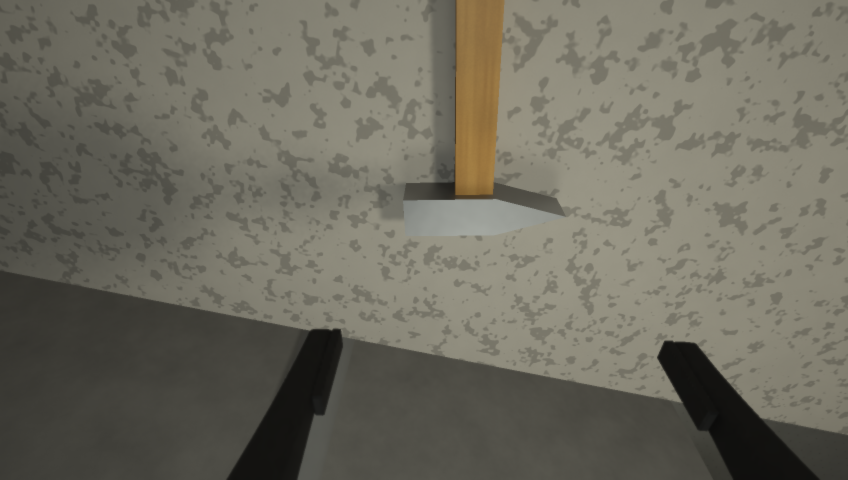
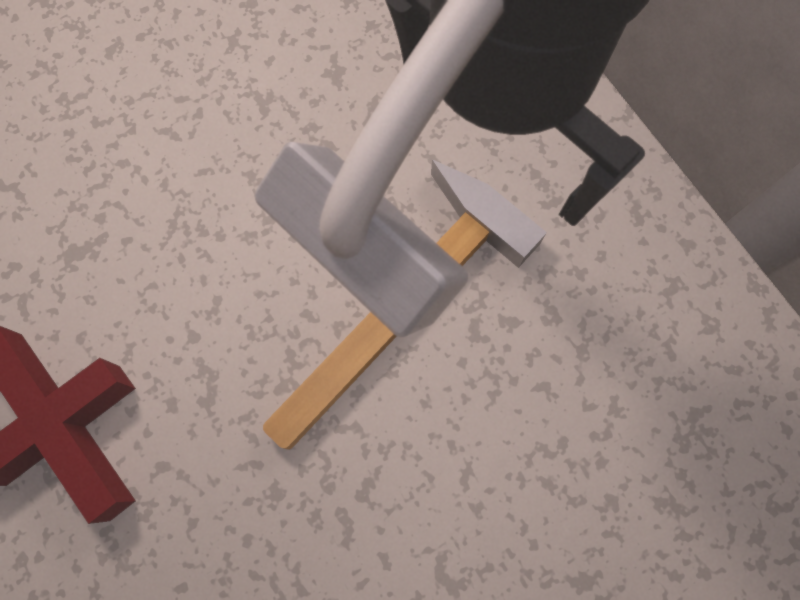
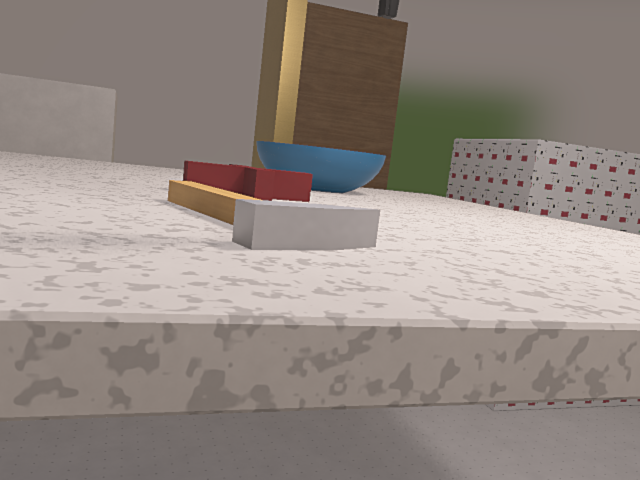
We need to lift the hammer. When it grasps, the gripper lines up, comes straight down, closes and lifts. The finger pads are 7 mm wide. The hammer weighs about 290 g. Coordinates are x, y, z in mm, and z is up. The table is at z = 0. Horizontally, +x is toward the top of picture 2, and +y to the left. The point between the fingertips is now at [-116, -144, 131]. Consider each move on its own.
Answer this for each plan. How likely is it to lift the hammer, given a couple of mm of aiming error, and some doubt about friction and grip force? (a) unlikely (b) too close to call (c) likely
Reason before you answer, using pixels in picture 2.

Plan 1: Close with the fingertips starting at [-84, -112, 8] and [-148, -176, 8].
Open fingertips: [416, 190] and [519, 284]
Their height above the table: 8 mm
Way in: clear.
The fingers overlap it by 9 mm from their tips.
Width at the pads: 19 mm
Once gripped, the pads press on it head-on.
Weight: about 290 g
Center of mass: [477, 229], 8 mm horizontally from the middle of where it's gripped
The pads can hold that.
Answer: c

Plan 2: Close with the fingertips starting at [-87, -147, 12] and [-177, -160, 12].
Open fingertips: [470, 192] and [495, 328]
Their height above the table: 12 mm
Way in: a finger hits the hammer at [467, 186].
Answer: a

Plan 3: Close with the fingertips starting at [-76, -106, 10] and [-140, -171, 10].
Open fingertips: [408, 178] and [510, 272]
Their height above the table: 10 mm
Way in: clear.
The fingers overlap it by 7 mm from their tips.
Width at the pads: 19 mm
Once gripped, the pads press on it head-on.
Weight: about 290 g
Center of mass: [477, 229], 7 mm horizontally from the middle of where it's gripped
The pads can hold that.
Answer: c

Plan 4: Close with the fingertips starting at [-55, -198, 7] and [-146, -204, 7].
Open fingertips: [545, 151] and [562, 282]
Their height above the table: 7 mm
Way in: clear.
Between the pads: nothing. They close 6 mm to the side of it.
Answer: a

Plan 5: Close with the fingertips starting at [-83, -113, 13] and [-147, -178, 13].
Open fingertips: [419, 185] and [522, 280]
Their height above the table: 13 mm
Way in: clear.
The fingers overlap it by 3 mm from their tips.
Width at the pads: 19 mm
Once gripped, the pads press on it head-on.
Weight: about 290 g
Center of mass: [477, 229], 7 mm horizontally from the middle of where it's gripped
The pads can hold that.
Answer: c

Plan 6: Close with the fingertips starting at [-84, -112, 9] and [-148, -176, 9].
Open fingertips: [417, 189] and [519, 284]
Their height above the table: 9 mm
Way in: clear.
The fingers overlap it by 7 mm from their tips.
Width at the pads: 19 mm
Once gripped, the pads press on it head-on.
Weight: about 290 g
Center of mass: [477, 229], 8 mm horizontally from the middle of where it's gripped
The pads can hold that.
Answer: c
